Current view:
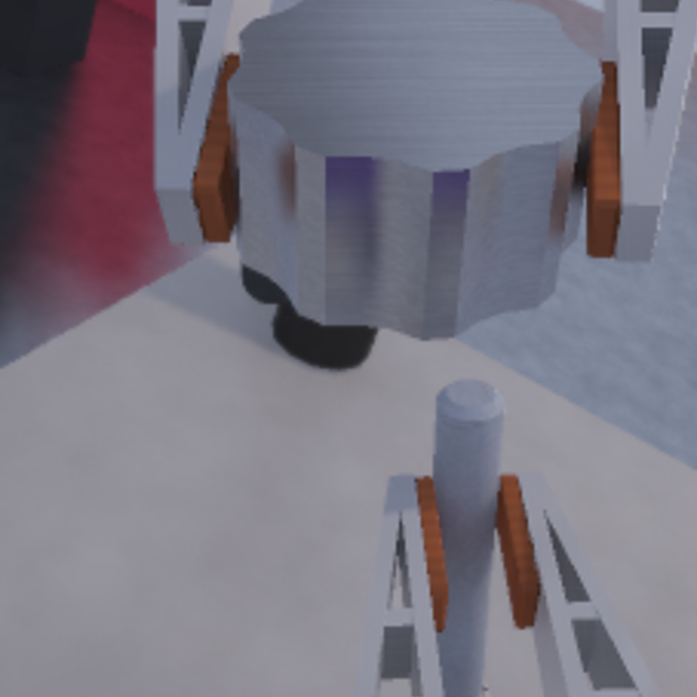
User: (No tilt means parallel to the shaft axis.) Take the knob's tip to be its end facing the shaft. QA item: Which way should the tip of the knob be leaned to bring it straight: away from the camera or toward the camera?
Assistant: The tip should be leaned 11° toward the camera.

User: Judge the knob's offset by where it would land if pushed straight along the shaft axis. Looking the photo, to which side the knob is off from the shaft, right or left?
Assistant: Left

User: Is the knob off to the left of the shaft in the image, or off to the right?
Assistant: It's off to the left.

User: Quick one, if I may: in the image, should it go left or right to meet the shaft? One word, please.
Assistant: right

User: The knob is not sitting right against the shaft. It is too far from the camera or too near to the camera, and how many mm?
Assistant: Too near to the camera, by 19.1 mm.
